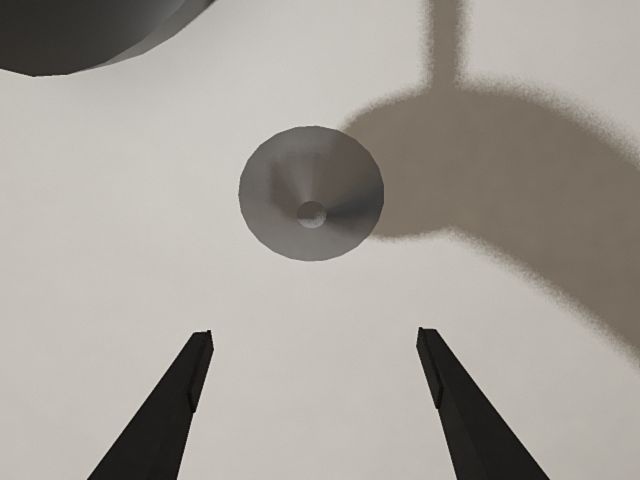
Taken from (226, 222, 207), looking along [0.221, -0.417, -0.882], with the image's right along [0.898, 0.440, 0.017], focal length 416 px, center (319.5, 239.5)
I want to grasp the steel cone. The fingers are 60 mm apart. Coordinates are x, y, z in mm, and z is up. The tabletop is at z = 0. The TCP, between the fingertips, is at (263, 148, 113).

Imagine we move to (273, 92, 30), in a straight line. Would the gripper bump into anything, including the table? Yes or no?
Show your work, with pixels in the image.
Path of the gripper's tip: (315, 338) to (284, 311)
Height above the table: 113 mm to 30 mm
Nothing is in the way.
Answer: No
